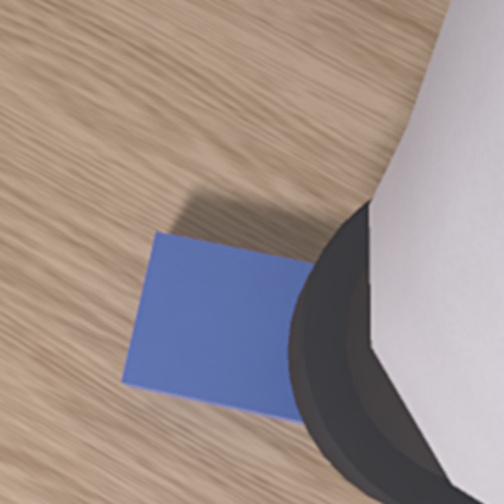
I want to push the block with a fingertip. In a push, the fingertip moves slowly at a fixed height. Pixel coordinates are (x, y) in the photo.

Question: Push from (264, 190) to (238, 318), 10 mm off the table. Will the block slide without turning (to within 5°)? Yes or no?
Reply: Yes
